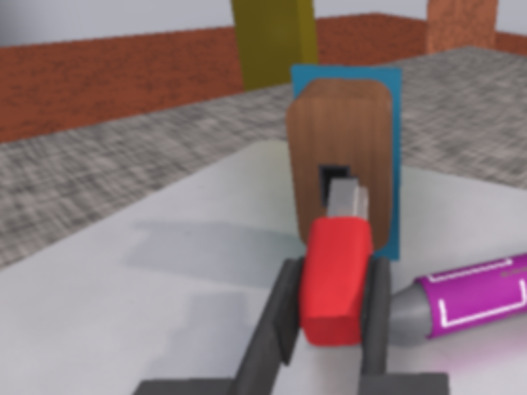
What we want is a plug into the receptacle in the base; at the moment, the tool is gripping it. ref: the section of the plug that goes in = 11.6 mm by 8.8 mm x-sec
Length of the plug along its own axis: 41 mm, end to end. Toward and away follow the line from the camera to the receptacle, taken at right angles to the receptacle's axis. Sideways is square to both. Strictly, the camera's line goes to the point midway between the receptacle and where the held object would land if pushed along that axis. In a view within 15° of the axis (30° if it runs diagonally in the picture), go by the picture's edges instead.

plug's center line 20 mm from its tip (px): x=341, y=251
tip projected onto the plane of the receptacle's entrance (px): x=350, y=179

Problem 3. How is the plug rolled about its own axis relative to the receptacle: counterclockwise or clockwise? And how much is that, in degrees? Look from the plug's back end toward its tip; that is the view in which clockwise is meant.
2° counterclockwise

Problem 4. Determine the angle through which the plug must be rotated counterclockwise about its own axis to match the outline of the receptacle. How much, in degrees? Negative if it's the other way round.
-2
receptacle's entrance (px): x=335, y=186

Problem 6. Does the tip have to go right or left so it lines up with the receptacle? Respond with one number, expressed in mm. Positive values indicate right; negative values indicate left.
-3.6

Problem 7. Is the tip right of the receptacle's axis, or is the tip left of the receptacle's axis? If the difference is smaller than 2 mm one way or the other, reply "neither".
right

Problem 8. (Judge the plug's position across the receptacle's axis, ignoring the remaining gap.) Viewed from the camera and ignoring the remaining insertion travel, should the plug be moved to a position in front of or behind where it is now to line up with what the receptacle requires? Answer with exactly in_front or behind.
behind
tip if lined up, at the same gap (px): x=330, y=200
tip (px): x=347, y=193

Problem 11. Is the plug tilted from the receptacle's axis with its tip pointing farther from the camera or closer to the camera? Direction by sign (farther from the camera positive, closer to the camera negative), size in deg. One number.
-16

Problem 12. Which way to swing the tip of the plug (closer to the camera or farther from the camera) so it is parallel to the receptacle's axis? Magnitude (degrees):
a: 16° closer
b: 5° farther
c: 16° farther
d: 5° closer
c
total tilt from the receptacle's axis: 17°
